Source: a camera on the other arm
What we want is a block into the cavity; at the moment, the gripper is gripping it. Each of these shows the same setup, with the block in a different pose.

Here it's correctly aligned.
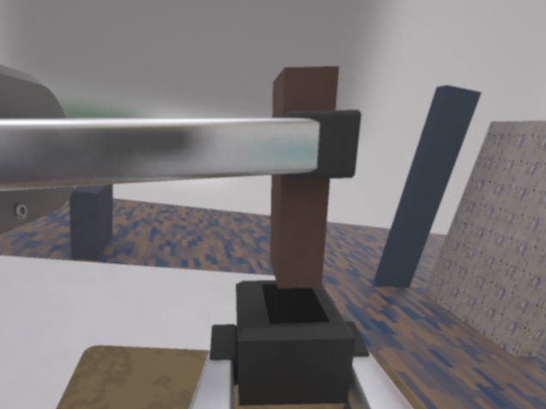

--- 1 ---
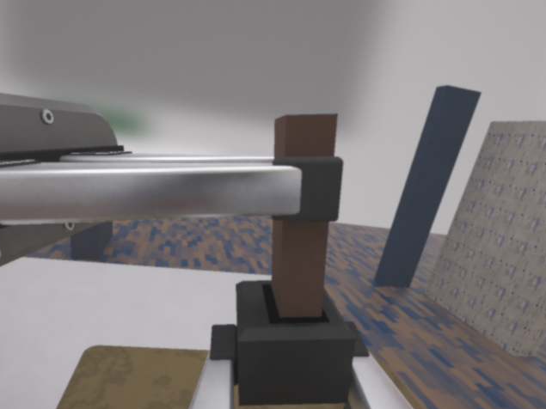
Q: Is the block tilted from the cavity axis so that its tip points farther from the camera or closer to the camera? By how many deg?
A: 0°
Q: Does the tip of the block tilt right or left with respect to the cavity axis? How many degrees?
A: 0°

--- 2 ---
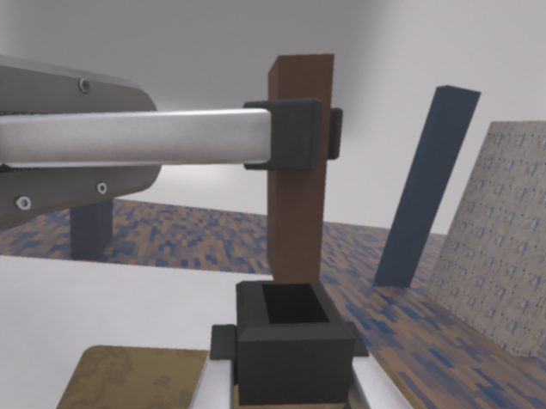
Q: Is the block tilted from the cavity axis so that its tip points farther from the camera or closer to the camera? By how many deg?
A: 0°
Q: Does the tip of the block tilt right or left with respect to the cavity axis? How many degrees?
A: 0°

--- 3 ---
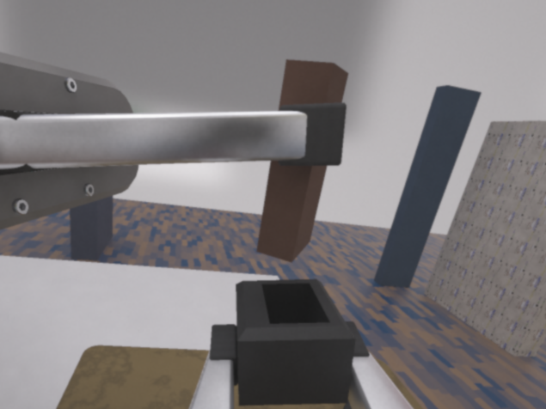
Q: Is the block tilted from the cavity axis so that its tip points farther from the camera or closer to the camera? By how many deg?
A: 4° farther
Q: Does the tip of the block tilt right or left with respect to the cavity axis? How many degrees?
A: 8° left

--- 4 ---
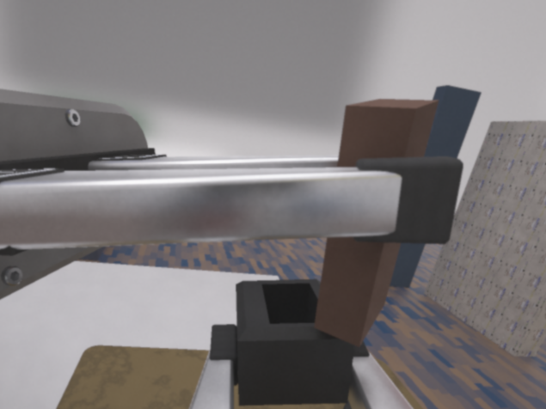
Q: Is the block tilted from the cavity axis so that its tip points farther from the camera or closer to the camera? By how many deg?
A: 8° farther
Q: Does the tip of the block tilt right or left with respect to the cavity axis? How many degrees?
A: 3° left

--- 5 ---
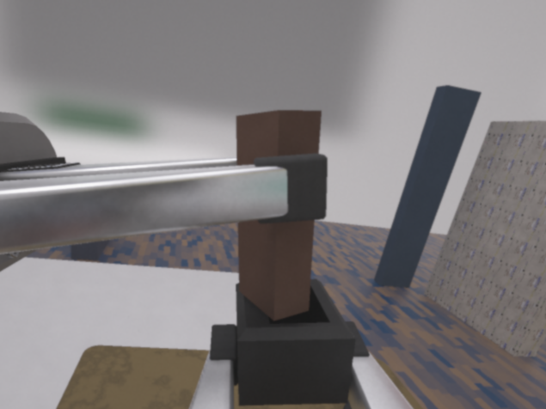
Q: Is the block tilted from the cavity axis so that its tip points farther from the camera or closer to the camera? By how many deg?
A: 0°
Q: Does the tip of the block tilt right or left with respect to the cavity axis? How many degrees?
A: 0°
